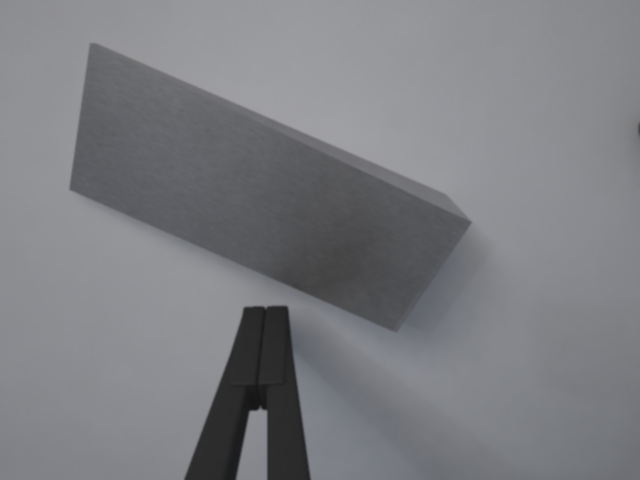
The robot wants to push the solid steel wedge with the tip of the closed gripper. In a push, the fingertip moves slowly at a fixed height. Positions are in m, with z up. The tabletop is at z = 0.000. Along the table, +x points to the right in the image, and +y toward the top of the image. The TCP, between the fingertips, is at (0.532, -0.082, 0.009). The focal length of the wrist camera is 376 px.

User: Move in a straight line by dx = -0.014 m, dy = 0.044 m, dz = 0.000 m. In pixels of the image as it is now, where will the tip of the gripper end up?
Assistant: (216, 215)

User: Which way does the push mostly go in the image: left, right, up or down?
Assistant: up

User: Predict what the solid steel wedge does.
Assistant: It slides, and turns clockwise by about 20° (seen from above).

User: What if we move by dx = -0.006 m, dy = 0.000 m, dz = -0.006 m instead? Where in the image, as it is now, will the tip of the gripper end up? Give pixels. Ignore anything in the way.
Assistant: (253, 309)
